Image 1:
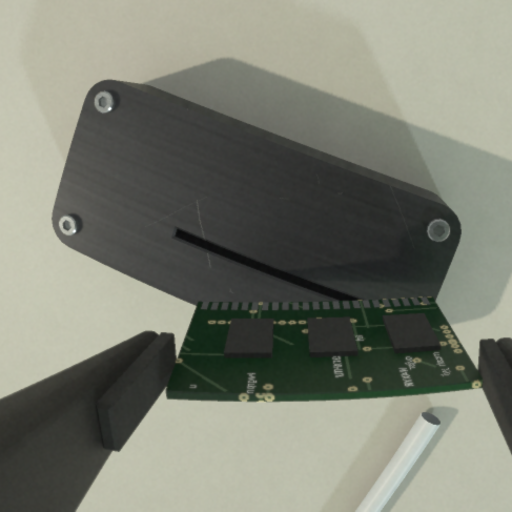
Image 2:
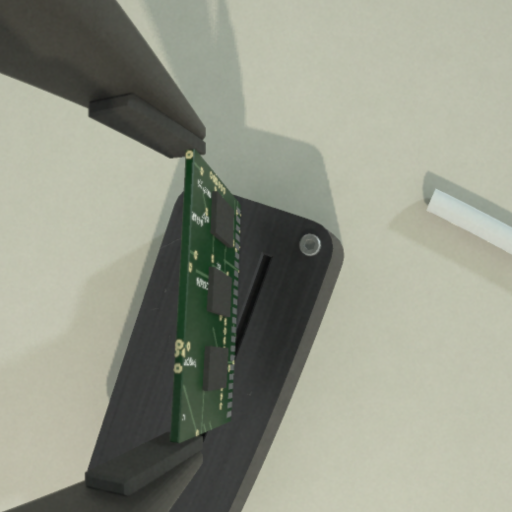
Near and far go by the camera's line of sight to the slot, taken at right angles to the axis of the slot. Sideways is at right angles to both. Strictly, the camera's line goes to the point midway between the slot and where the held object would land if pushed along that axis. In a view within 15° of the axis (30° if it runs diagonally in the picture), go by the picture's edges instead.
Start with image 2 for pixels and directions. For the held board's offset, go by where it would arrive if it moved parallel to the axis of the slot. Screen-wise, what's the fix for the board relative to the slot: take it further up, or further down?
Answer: Take it further down on the screen.
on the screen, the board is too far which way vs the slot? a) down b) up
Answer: b
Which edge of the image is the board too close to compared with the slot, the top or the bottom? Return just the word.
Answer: top
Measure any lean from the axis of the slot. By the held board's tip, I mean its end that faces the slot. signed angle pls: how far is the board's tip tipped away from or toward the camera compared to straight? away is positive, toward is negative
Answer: +7°
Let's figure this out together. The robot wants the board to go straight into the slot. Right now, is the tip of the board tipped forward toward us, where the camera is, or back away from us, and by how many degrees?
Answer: Back away from us, 7 degrees.
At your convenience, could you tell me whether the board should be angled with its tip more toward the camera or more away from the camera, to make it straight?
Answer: Toward
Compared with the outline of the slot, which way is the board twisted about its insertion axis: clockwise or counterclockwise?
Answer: It's twisted counterclockwise.
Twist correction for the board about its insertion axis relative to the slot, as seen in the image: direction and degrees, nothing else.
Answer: clockwise 20°
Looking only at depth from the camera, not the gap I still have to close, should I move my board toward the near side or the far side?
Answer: Toward the far side.
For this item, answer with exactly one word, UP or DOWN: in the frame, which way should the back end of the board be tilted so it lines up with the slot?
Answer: DOWN
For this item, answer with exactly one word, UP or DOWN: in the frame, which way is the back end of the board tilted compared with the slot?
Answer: UP
